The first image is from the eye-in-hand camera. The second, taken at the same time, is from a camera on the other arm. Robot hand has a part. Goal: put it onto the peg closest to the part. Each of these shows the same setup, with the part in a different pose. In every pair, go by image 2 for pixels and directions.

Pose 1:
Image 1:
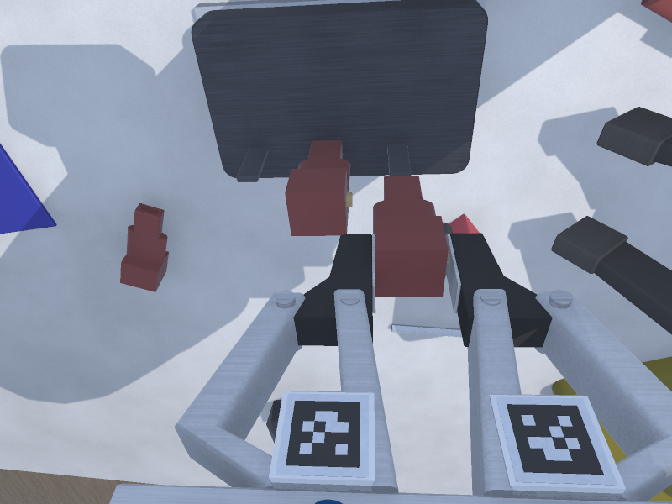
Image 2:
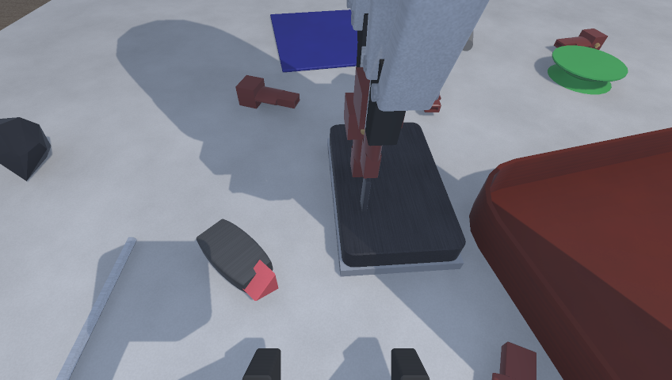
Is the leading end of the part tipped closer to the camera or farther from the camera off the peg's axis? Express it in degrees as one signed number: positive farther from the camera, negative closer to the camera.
0
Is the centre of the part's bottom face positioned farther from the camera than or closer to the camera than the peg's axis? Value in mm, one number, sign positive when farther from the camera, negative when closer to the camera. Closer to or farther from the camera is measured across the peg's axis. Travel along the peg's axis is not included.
0
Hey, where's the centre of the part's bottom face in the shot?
(368, 169)
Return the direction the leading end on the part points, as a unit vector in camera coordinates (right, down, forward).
[-0.03, 0.66, 0.75]

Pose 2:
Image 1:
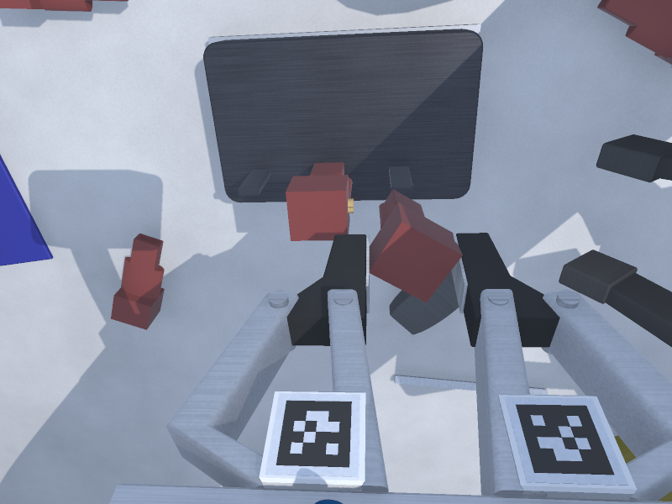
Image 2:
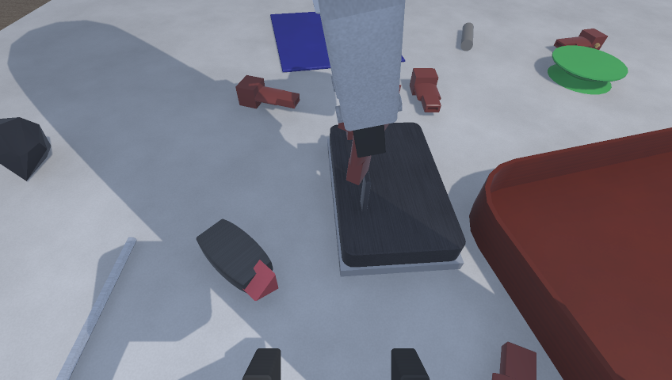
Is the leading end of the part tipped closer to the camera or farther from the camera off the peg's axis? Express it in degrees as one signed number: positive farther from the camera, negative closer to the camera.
0
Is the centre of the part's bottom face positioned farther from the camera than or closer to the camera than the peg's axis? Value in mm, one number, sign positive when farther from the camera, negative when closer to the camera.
-1
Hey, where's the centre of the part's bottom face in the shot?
(357, 175)
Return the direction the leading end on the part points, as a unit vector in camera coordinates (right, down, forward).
[-0.07, 0.65, 0.76]

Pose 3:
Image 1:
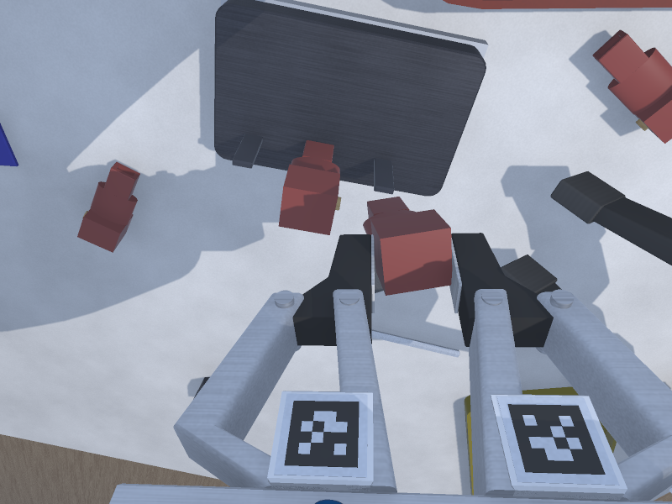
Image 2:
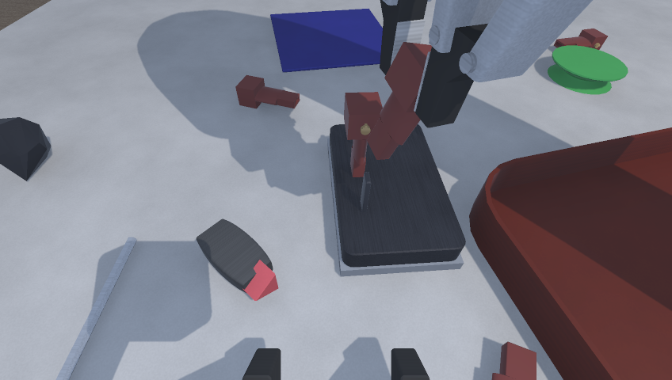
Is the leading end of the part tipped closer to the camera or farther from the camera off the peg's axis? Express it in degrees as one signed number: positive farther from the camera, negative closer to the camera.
+1
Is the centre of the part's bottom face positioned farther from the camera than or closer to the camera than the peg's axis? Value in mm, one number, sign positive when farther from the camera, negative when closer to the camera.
+2
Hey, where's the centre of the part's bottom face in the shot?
(377, 149)
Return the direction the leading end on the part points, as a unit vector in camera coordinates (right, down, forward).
[-0.32, 0.56, 0.76]

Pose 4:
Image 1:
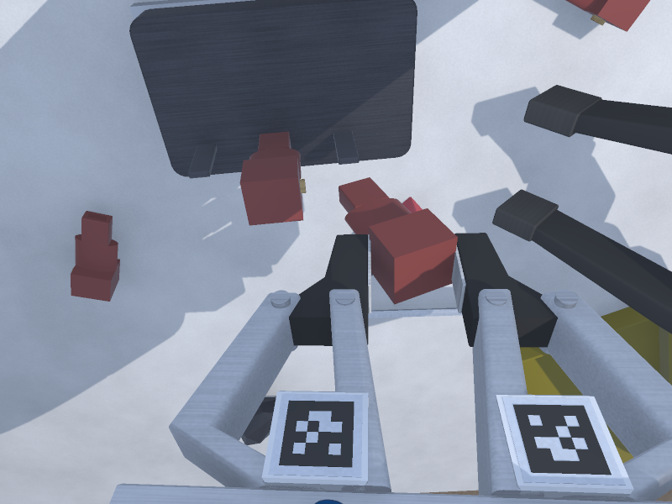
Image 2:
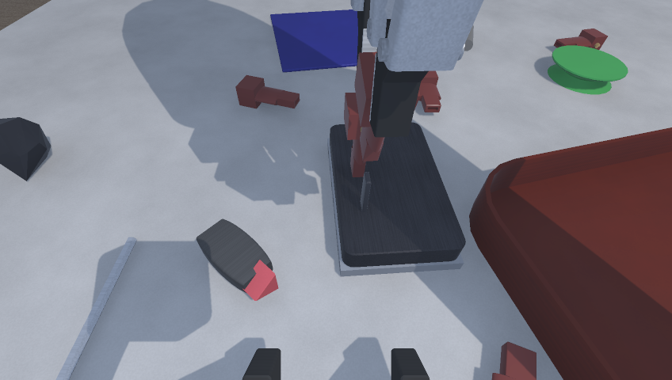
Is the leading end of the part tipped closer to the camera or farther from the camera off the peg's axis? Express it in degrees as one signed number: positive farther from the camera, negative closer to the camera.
+17
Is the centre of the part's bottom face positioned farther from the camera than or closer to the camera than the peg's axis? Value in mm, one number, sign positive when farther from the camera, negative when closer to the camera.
0
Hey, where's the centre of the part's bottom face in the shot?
(368, 149)
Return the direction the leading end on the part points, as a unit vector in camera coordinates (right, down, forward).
[-0.05, 0.40, 0.91]
